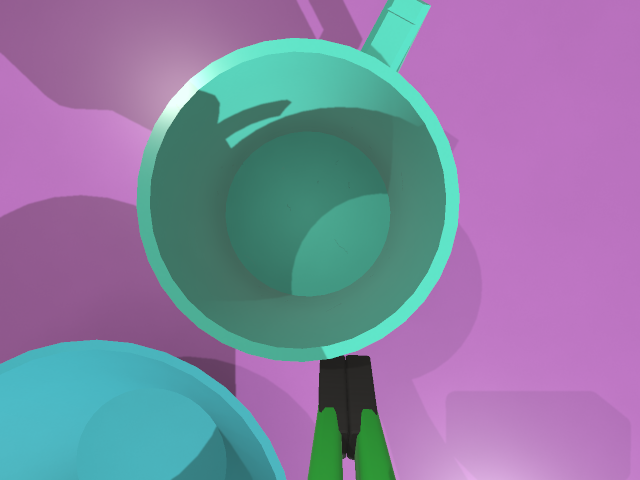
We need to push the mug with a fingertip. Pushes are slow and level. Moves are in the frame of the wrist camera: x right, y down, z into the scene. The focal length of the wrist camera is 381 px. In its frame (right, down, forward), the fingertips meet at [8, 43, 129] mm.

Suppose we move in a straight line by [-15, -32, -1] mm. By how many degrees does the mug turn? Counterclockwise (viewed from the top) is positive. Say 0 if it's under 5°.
-13

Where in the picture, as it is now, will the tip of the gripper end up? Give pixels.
[299, 271]

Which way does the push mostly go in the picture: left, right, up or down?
up
